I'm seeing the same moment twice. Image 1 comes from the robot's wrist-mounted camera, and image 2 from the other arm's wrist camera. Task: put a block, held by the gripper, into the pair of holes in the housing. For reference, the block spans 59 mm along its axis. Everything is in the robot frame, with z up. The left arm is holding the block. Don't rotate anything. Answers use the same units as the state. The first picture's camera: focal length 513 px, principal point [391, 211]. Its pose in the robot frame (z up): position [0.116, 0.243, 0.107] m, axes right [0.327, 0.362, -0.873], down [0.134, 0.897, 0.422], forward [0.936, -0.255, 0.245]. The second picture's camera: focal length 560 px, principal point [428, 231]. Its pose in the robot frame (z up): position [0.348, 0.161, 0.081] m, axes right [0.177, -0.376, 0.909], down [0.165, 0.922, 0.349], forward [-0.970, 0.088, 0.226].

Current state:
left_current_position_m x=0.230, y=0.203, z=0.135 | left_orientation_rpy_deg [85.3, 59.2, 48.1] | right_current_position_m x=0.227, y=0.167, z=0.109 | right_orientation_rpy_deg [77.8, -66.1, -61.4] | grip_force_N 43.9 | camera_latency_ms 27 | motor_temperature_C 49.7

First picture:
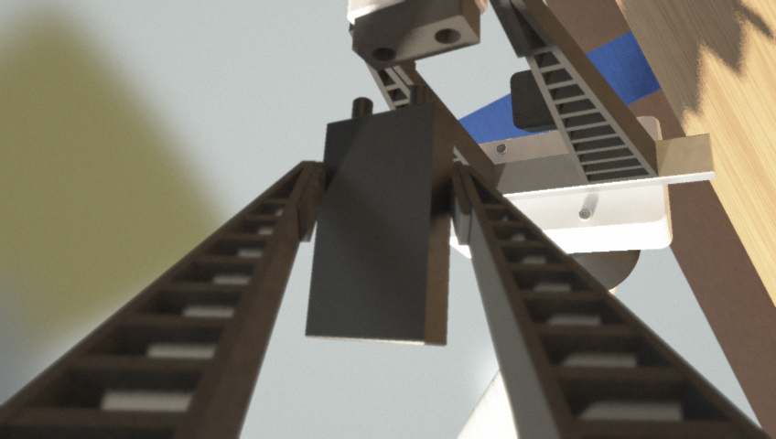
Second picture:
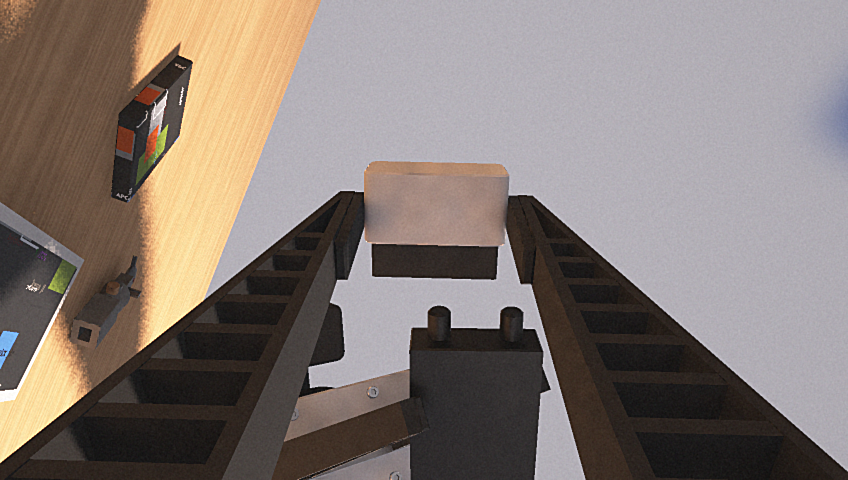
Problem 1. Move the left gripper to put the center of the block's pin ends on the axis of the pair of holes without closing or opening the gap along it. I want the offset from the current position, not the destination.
x=-0.008, y=0.002, z=-0.008
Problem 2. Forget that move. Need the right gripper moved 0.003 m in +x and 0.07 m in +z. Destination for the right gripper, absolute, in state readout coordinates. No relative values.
x=0.230, y=0.167, z=0.179
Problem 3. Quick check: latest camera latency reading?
27 ms
